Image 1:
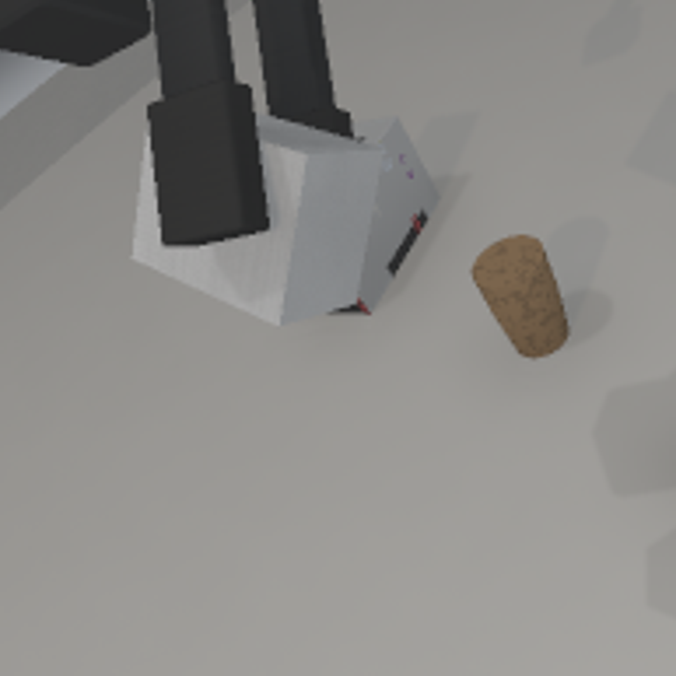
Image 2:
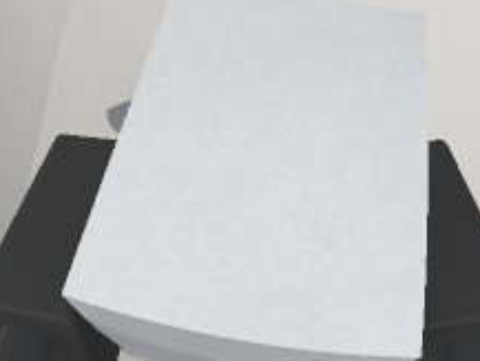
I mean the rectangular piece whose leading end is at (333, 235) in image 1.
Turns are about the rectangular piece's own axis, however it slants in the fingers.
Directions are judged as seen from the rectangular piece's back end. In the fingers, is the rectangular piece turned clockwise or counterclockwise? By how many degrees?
9.4° clockwise
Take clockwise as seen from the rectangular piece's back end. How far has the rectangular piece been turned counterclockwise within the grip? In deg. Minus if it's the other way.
-9.4
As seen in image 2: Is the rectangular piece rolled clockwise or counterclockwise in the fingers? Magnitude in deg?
9.4° clockwise
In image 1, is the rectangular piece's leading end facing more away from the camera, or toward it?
Toward
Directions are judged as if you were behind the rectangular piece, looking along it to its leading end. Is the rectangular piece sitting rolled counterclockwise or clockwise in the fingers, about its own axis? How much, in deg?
9.4° clockwise
